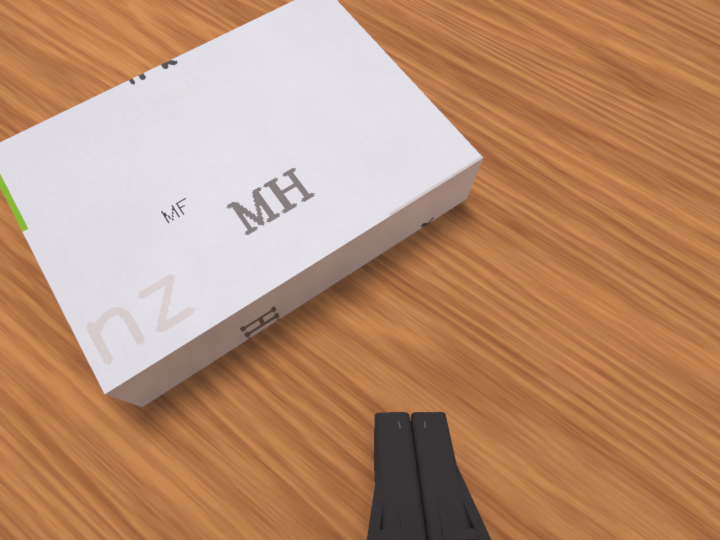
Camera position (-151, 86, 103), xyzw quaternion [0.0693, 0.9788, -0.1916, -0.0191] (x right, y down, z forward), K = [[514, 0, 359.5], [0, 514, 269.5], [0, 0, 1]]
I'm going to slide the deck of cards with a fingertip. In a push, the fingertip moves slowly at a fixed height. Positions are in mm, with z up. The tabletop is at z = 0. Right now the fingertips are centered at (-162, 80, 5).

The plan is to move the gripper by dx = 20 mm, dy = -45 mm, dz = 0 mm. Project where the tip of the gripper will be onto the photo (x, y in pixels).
(276, 229)

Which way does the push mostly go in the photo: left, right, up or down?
up

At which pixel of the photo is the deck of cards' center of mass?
(241, 176)

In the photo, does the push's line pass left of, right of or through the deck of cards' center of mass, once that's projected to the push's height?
Through it

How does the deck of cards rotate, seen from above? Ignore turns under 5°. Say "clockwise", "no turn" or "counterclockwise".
no turn

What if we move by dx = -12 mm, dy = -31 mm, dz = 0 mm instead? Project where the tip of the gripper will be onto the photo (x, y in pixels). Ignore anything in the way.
(438, 271)
